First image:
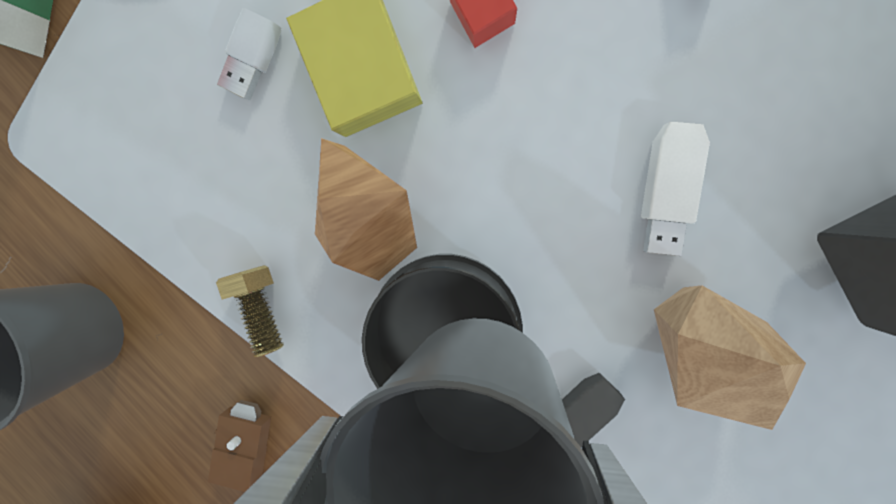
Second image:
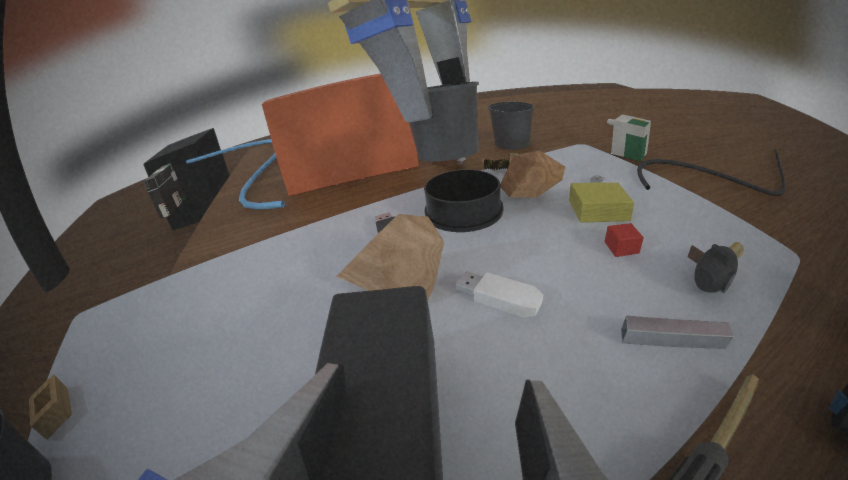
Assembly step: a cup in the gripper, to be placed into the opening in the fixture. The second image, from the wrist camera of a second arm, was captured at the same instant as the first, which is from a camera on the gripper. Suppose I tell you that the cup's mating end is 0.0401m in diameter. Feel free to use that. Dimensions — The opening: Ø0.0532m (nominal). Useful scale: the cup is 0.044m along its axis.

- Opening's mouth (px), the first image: (439, 346)
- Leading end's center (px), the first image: (480, 388)
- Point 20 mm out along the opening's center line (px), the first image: (432, 368)
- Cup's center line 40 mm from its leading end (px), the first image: (456, 497)
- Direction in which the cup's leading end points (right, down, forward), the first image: [0.19, -0.20, 0.96]
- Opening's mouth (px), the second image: (462, 184)
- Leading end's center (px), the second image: (448, 152)
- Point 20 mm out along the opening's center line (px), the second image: (459, 158)
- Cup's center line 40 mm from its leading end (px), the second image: (439, 93)
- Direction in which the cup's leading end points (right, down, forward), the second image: [0.16, 0.88, 0.45]
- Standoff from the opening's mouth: 30 mm
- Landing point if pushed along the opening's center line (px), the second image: (452, 192)
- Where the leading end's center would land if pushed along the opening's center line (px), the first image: (482, 351)
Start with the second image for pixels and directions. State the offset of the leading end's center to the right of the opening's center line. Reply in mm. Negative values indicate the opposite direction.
-7
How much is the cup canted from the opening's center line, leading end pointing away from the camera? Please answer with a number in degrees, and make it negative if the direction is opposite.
-7
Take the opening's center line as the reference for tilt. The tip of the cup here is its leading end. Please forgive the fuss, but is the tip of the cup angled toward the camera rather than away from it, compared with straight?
Yes
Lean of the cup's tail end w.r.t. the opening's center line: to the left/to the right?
Left
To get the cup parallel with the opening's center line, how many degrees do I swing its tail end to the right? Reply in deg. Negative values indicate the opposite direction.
2
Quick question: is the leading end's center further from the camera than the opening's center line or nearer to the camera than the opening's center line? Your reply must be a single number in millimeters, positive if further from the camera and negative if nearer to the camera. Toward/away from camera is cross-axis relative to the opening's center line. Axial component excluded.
-13
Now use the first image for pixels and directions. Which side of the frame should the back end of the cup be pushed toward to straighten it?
Right
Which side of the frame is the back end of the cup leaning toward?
Left
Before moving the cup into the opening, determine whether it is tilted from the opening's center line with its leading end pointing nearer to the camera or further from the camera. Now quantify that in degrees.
Nearer, 6°
